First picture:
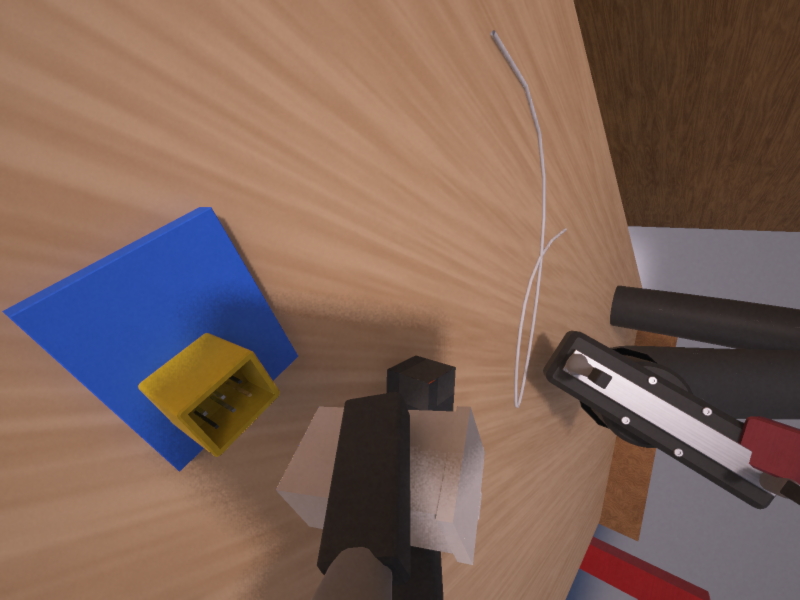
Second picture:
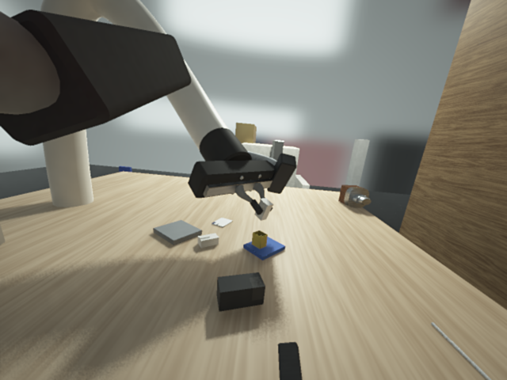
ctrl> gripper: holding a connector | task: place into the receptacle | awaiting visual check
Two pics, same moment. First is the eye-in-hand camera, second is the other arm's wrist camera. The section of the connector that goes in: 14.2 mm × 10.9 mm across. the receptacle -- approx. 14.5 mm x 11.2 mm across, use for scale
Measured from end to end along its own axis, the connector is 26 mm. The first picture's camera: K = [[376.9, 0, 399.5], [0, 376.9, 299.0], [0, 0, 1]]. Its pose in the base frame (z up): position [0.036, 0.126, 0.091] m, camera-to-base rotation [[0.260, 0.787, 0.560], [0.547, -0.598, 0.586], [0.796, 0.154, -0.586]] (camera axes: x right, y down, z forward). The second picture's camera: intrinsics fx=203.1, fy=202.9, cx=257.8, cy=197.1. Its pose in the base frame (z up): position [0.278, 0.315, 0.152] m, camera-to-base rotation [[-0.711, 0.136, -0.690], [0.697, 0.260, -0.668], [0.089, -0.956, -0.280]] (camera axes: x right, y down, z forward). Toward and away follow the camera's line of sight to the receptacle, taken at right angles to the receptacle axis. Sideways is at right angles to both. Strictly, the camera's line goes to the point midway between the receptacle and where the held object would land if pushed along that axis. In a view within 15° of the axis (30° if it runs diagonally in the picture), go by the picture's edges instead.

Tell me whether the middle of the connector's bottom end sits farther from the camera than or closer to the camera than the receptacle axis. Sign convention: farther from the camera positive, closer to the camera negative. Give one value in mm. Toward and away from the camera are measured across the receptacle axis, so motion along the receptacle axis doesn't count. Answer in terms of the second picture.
0.2

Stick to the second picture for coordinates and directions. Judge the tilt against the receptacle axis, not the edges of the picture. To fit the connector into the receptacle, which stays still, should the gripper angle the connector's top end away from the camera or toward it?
Angle the top end 11 degrees away from the camera.

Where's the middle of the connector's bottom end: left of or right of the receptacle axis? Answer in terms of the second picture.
Left

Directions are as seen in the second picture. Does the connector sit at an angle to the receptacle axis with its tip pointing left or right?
Left
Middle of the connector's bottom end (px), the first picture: (312, 464)
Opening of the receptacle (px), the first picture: (235, 403)
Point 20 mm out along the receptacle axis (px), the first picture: (299, 440)
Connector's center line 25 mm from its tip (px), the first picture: (465, 480)
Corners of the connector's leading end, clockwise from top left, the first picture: (317, 406), (342, 444), (307, 526), (274, 489)
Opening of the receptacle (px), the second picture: (260, 233)
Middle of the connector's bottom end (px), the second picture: (260, 217)
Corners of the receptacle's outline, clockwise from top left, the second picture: (253, 232), (259, 230), (266, 234), (260, 236)
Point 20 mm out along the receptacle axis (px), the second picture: (261, 220)
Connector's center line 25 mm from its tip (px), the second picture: (266, 202)
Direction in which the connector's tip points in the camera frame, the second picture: [-0.34, 0.83, 0.45]
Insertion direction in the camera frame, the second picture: [-0.09, 0.96, 0.28]
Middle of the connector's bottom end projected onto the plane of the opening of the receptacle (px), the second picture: (258, 233)
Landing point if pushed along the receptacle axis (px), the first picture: (231, 413)
